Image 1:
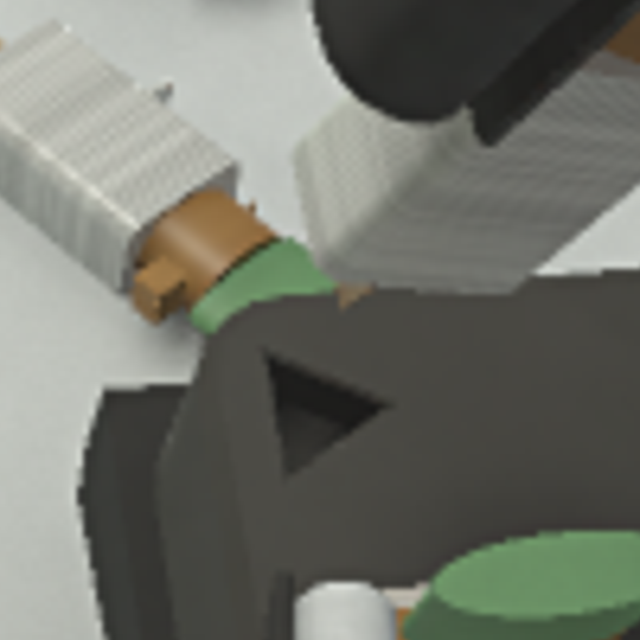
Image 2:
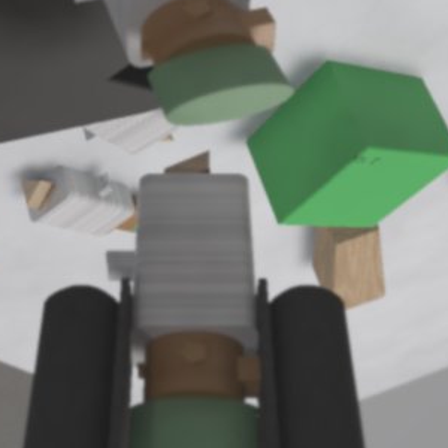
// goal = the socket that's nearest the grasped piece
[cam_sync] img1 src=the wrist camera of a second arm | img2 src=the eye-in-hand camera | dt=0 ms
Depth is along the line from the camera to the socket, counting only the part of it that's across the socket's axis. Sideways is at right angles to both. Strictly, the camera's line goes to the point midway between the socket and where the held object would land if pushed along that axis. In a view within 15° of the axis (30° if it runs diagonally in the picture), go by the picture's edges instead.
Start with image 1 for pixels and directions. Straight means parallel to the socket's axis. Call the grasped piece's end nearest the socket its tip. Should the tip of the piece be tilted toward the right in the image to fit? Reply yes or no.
yes
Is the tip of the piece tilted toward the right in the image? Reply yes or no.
no
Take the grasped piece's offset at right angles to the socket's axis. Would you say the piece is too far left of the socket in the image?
Yes
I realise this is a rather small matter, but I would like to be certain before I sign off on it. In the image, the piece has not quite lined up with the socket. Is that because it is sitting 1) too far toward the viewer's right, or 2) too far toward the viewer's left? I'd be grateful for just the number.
2
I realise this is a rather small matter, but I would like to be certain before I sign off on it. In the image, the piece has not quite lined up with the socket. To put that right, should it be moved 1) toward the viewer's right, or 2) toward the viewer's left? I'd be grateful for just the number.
1
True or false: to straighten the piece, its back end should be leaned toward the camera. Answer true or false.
true
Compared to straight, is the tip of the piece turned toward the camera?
Yes
